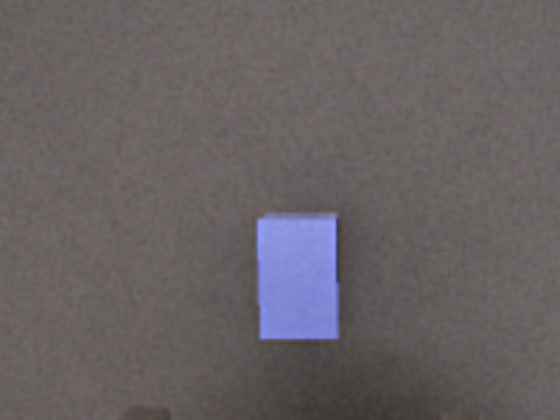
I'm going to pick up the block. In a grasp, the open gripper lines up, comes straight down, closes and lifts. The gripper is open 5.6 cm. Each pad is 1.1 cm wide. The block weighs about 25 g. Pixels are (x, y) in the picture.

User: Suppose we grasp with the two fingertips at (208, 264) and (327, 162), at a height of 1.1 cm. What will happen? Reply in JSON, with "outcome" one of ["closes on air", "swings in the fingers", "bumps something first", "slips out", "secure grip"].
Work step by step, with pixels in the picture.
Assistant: Way in: clear.
The fingers overlap it by 1.6 cm from their tips.
They meet a corner or a slope.
That's too steep for friction to hold.
Answer: {"outcome": "slips out"}
